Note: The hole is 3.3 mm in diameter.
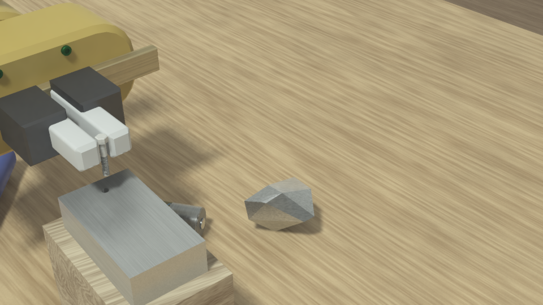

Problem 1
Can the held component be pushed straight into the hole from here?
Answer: Not yet. Shift the held component 1.6 mm left and 2.3 mm away from the camera. Then slide it straight in.
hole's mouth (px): (105, 190)
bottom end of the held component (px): (106, 174)
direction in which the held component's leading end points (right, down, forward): [-0.01, 0.84, 0.54]
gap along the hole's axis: 10.1 mm
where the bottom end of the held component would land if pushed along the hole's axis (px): (109, 192)
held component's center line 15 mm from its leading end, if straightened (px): (101, 145)
